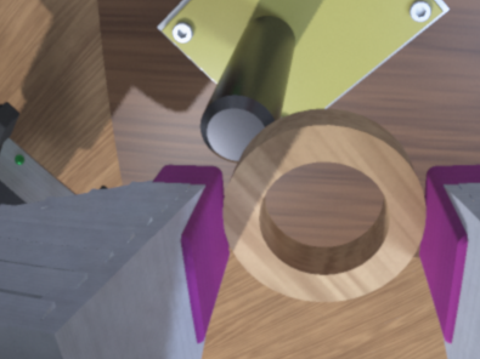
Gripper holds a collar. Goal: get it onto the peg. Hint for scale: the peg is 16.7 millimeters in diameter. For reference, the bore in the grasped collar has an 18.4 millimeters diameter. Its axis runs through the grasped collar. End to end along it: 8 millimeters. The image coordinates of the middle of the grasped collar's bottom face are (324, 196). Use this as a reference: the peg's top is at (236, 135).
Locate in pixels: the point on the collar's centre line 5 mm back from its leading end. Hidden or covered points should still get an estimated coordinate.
(324, 211)

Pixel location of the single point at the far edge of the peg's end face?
(233, 160)

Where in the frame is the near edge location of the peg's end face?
(240, 109)

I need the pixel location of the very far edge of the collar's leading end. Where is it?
(306, 271)

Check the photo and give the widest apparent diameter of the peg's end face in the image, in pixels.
61

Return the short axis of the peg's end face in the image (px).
51

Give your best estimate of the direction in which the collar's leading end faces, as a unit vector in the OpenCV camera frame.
[0.00, -0.25, 0.97]

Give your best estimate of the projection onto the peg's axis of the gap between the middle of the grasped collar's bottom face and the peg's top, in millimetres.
27

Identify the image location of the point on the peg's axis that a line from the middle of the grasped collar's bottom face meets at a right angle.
(209, 219)

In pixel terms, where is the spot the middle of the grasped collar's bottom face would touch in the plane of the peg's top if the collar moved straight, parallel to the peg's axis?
(326, 113)

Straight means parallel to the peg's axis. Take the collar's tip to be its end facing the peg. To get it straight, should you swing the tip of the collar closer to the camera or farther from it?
closer

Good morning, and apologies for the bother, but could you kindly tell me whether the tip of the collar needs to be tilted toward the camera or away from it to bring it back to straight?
Toward

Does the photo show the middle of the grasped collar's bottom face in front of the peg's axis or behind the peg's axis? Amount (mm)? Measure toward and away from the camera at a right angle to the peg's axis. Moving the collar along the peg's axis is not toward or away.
9 mm in front

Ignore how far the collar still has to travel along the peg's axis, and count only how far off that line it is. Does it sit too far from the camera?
No.

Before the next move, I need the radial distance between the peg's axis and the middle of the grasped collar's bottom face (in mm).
19
